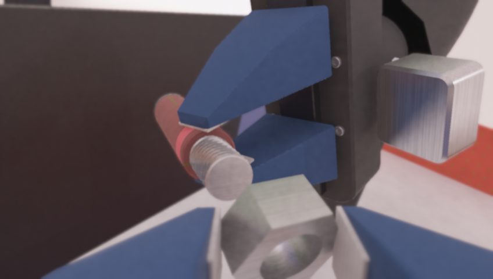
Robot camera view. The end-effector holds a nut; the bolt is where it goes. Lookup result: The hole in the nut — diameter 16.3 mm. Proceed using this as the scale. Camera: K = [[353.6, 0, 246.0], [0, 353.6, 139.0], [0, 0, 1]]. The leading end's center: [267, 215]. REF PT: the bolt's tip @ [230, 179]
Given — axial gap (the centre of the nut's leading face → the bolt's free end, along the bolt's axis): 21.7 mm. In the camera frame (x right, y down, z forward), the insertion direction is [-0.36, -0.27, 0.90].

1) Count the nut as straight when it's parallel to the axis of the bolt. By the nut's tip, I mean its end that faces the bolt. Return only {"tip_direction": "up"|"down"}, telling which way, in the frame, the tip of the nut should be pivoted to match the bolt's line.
{"tip_direction": "down"}
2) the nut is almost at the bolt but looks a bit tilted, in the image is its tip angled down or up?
its tip is angled up.
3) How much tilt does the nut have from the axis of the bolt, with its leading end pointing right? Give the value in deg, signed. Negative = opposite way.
-3
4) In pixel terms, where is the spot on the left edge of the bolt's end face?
[207, 182]
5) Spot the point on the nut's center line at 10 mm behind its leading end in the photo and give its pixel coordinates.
[284, 246]
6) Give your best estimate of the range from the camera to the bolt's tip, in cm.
11.0 cm
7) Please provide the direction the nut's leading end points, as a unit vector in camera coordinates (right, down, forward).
[-0.37, -0.58, 0.73]
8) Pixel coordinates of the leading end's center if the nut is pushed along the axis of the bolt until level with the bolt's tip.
[239, 183]
